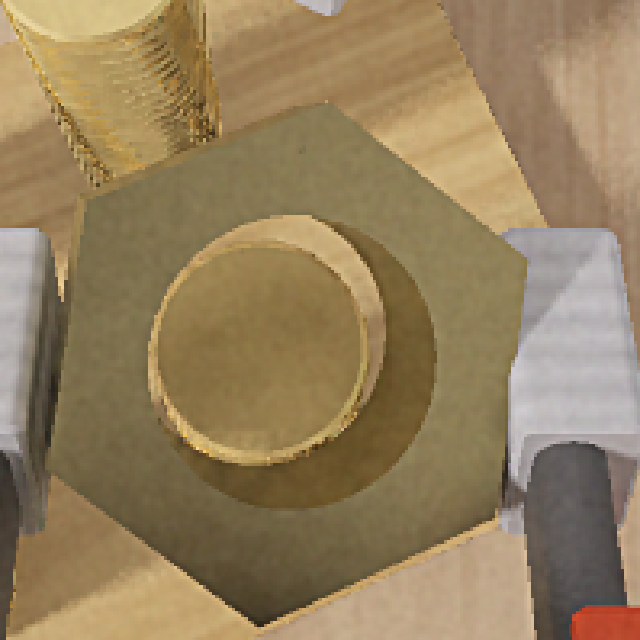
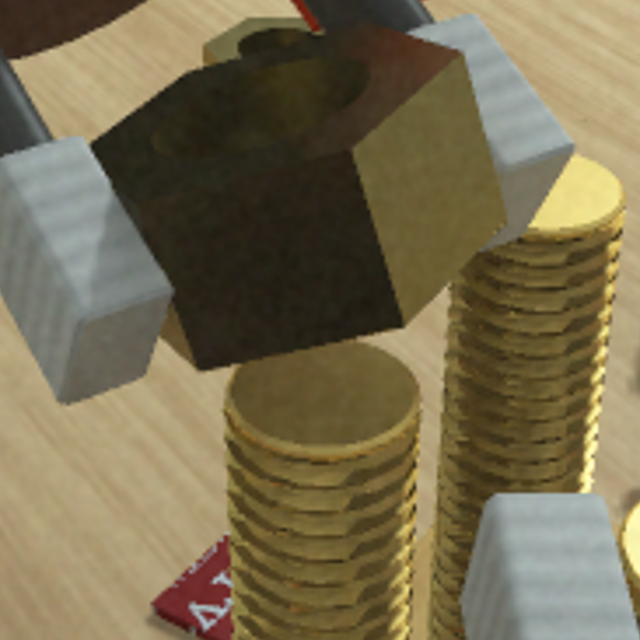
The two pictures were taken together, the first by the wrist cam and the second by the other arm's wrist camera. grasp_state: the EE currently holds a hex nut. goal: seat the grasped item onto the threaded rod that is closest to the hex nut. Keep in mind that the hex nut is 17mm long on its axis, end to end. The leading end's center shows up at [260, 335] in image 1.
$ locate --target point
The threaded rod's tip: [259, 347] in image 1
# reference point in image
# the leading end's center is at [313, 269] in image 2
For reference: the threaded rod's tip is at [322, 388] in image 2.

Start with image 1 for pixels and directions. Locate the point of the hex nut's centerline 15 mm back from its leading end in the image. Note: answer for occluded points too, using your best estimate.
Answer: [290, 358]

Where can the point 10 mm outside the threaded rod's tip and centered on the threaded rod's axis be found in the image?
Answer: [256, 329]

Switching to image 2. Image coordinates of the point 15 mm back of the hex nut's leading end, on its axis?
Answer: [266, 126]

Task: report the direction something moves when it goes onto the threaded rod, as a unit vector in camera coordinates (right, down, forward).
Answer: [0.07, 0.82, 0.57]

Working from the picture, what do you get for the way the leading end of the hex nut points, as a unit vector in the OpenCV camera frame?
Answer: [0.33, 0.85, 0.41]

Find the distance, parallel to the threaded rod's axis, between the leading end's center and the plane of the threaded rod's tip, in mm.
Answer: 14 mm

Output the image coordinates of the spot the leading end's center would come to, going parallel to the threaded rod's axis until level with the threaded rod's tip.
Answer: [312, 384]

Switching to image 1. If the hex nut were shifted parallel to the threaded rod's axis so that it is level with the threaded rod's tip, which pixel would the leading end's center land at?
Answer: [263, 359]

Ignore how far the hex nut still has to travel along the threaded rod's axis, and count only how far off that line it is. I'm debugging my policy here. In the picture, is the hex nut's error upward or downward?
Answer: Downward

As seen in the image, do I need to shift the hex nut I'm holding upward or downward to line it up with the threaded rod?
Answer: upward

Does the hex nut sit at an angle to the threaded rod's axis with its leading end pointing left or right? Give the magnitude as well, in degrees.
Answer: left, 10°

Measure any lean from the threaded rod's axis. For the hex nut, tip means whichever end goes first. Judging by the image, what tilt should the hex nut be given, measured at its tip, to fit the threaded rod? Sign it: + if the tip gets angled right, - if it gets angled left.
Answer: 10°

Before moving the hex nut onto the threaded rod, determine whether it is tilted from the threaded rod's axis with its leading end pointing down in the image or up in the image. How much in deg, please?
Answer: up, 15°

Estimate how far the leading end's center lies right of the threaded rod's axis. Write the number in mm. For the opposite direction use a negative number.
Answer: 0
